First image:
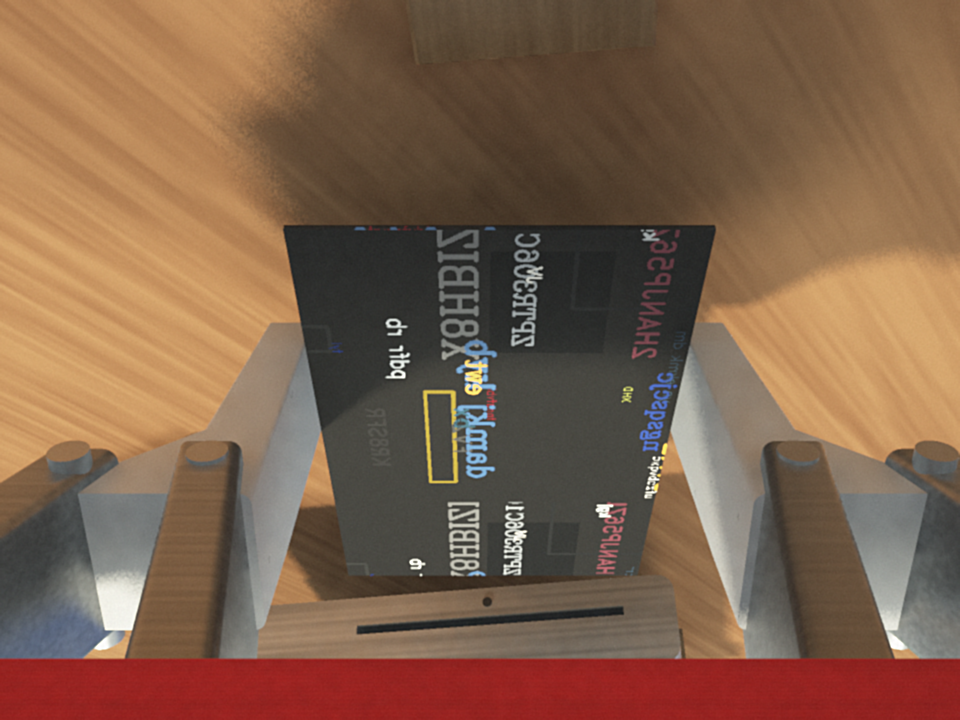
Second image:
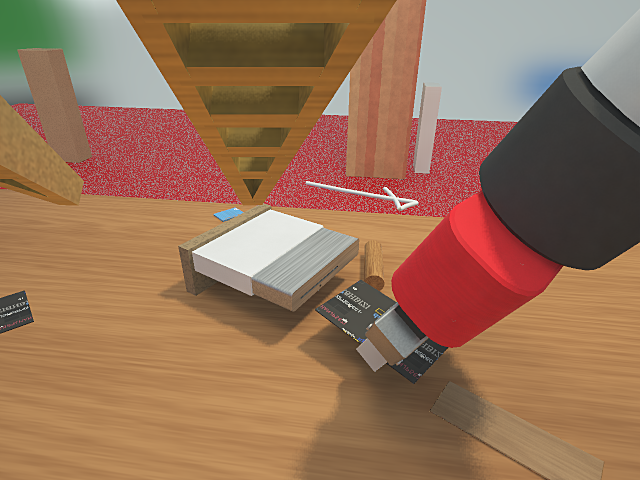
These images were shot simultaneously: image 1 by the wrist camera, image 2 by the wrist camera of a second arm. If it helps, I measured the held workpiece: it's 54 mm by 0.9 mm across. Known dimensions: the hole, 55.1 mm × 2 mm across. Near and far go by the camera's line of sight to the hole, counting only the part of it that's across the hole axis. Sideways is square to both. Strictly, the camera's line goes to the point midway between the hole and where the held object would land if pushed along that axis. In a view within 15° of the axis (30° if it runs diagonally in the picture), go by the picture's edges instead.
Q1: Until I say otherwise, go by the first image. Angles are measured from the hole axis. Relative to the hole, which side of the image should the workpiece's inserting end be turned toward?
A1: Right
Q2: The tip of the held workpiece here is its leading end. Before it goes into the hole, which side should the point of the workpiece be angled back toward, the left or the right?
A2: It should be angled back toward the right.
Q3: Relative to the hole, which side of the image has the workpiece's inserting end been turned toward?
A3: Left
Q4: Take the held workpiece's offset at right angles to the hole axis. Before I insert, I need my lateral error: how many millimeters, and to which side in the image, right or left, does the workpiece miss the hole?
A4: 4.6 mm, right
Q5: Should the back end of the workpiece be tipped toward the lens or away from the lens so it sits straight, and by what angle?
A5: Toward the lens, 2°
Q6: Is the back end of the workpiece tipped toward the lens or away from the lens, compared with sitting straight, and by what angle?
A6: Away from the lens, 2°
